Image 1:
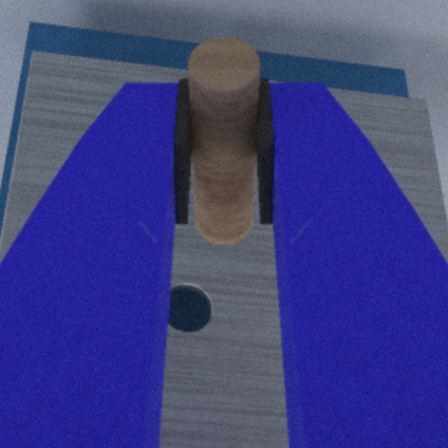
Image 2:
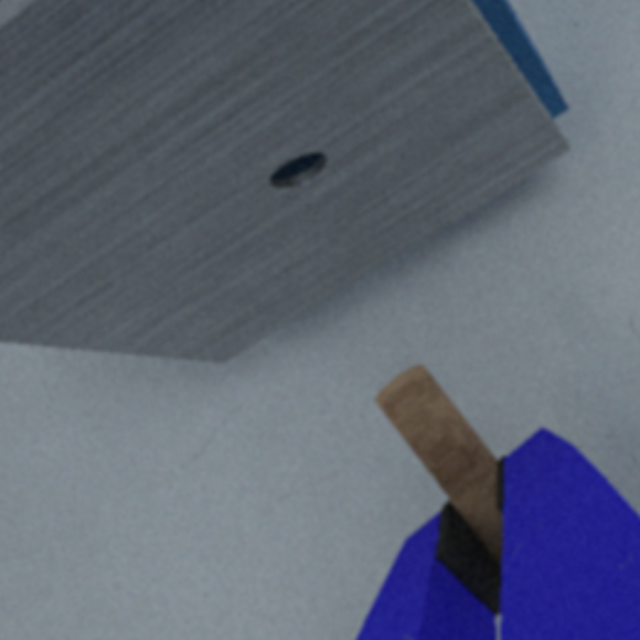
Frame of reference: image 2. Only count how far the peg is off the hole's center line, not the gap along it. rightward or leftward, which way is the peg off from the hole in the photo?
leftward
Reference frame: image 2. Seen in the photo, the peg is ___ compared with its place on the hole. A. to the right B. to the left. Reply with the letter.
B
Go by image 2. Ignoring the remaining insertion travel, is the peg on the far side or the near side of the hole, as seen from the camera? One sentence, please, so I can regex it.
It is on the near side.
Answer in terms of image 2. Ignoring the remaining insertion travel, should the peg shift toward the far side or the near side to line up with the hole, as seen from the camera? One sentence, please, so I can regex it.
It should shift toward the far side.
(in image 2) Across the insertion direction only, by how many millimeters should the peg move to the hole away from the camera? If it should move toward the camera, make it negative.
+3.1 mm
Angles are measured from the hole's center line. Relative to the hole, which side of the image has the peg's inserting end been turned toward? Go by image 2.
Left
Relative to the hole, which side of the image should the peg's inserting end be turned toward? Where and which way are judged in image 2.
Right
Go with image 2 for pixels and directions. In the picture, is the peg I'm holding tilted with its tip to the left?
Yes
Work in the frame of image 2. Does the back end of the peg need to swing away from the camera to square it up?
Yes
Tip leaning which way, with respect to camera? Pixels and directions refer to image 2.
Away from the camera.
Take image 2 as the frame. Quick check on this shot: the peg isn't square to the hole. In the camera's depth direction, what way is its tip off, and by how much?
Away from the camera, 4°
